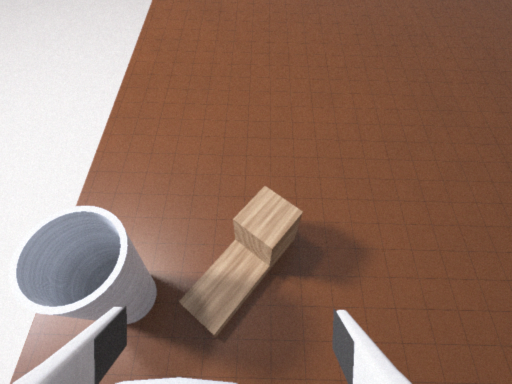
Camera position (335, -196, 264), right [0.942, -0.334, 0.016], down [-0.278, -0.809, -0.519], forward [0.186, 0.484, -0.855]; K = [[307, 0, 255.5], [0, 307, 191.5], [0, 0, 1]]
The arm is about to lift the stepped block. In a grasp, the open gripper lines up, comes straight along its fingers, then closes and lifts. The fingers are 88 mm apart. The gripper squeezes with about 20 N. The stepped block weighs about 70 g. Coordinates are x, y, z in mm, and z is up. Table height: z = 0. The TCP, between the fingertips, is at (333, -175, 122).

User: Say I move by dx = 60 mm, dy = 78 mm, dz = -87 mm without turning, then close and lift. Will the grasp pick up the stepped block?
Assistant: Yes

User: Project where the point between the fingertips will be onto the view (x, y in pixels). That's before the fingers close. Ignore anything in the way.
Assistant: (277, 219)

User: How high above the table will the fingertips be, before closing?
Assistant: 35 mm

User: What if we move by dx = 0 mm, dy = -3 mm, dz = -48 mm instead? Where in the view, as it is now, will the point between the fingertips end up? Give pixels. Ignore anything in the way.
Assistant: (236, 345)
